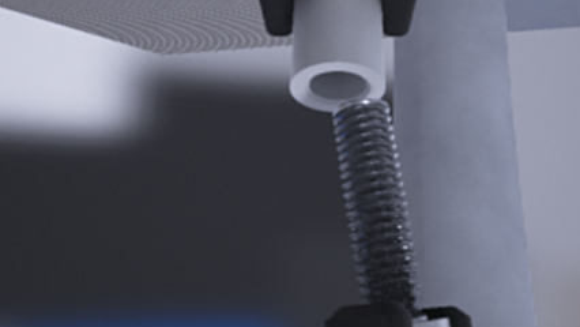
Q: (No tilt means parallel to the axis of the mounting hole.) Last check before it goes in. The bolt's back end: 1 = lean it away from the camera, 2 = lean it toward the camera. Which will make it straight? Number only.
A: 2
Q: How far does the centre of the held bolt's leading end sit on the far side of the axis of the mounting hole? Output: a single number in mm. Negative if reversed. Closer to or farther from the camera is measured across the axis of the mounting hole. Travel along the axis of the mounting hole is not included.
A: -2.6
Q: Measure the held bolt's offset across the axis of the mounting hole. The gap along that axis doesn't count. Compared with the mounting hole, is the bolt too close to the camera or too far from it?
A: Too close
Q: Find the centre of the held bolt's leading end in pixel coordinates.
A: (360, 109)
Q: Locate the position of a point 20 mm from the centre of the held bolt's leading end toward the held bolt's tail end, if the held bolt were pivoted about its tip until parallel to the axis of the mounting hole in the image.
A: (362, 202)
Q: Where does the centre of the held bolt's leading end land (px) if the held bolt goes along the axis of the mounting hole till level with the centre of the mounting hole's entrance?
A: (359, 82)
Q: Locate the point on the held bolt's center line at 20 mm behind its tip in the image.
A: (375, 205)
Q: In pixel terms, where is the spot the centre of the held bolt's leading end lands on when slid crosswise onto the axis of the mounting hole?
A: (337, 115)
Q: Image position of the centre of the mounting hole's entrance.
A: (337, 89)
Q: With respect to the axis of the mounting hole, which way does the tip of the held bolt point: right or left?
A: Left
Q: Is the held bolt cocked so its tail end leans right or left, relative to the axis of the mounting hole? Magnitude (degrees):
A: 8° right
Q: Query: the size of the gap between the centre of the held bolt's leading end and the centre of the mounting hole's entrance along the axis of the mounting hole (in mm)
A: 6.5
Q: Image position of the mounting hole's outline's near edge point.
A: (336, 73)
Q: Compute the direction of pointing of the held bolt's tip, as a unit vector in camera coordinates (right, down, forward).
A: [-0.13, -0.92, 0.37]
